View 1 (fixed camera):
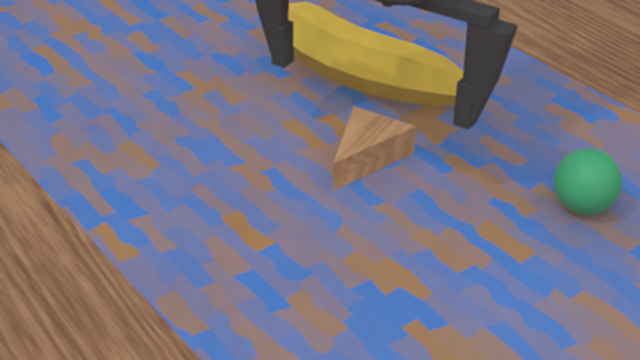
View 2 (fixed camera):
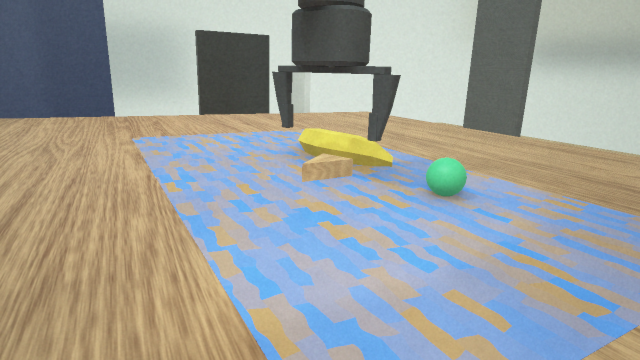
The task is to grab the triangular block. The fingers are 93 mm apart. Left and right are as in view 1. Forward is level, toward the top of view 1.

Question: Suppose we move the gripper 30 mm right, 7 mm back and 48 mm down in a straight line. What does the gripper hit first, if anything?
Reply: The table
